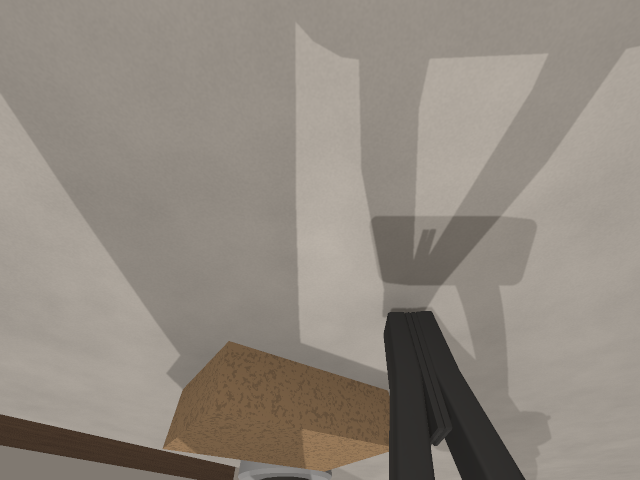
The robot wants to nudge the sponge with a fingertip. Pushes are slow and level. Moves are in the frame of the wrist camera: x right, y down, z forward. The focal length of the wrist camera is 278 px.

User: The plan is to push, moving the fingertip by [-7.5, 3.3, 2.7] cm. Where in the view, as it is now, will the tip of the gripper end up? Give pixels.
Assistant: [244, 371]

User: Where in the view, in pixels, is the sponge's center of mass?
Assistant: [284, 417]

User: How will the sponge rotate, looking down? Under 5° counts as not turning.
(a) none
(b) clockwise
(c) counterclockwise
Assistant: c
